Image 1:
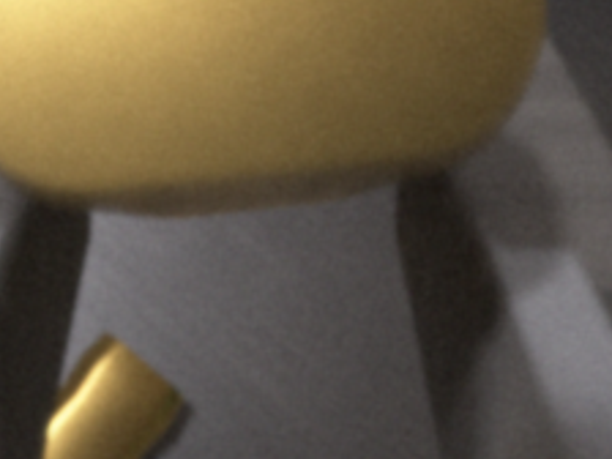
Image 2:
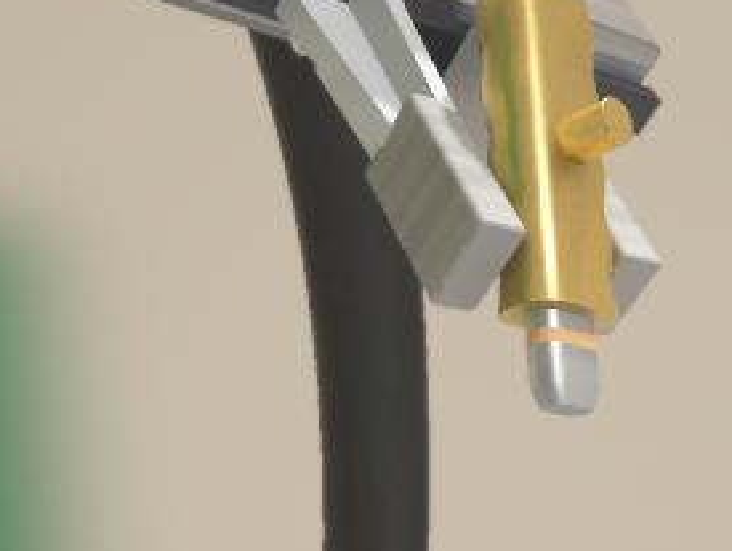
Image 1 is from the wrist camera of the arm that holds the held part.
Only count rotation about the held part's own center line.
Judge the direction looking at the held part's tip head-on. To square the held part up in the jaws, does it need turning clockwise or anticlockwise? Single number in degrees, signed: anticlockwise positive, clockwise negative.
6
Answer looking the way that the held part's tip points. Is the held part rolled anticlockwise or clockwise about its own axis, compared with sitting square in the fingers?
Anticlockwise
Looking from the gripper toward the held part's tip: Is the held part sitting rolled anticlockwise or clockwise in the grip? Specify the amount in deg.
6° anticlockwise
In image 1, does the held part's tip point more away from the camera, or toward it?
Away
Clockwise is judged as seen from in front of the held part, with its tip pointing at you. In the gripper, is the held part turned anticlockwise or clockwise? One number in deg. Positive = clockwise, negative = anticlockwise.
6
